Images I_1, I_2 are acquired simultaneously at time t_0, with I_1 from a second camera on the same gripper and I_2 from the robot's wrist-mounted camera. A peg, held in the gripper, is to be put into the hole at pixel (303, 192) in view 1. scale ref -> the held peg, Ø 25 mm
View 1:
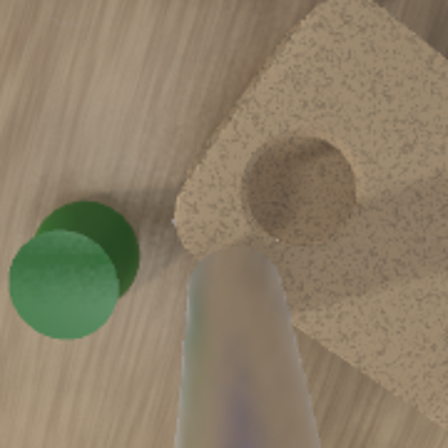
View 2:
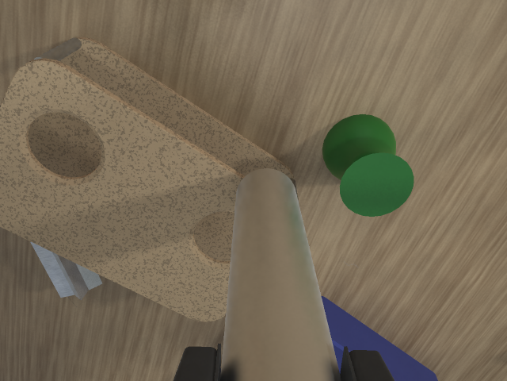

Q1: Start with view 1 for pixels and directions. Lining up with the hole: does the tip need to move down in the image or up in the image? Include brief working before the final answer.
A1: Tip at x=235, y=291, hole at x=303, y=192
Gap along the axis ≈ 3.6 mm
Pushed straight in, it lands at x=234, y=287
Its miss has a component of 94.9 px down in the image
Scale that way ≈ 3.7 px/mm
Offset = 94.9 / 3.7 = 25.6 mm
So: up
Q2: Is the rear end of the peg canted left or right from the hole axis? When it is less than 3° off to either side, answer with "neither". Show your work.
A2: Tip at x=235, y=291
50 mm back along its center line: x=243, y=393
If it were straight, that would be at x=246, y=363
The difference has a component of 2.8 px left
At about 5.15 px/mm, that's 2.8 / 5.15 = 0.5 mm
Its rear end leans asin(0.5 / 50) = 1° that way, so its tip points right
So: neither
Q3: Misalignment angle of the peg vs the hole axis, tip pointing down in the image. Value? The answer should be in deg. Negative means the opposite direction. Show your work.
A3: Tip at x=235, y=291
50 mm back along its center line: x=243, y=393
If it were straight, that would be at x=246, y=363
The difference has a component of 30.7 px down in the image
At about 4.7 px/mm, that's 30.7 / 4.7 = 6.5 mm
Its rear end leans asin(6.5 / 50) = 7° that way, so its tip points up in the image
So: -7
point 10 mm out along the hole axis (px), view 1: x=309, y=197
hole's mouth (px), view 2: x=225, y=240
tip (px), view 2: x=266, y=196
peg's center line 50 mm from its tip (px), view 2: x=271, y=263
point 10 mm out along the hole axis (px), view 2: x=224, y=255
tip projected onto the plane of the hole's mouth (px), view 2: x=265, y=192
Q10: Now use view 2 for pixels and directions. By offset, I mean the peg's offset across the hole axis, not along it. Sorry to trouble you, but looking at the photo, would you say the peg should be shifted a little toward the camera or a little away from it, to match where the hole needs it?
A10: away
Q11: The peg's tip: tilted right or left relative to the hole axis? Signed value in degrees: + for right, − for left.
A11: 0
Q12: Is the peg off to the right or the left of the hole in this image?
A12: The right
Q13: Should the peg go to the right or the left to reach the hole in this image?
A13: The left
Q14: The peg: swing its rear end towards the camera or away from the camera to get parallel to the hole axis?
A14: away
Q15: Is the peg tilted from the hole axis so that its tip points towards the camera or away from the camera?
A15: away
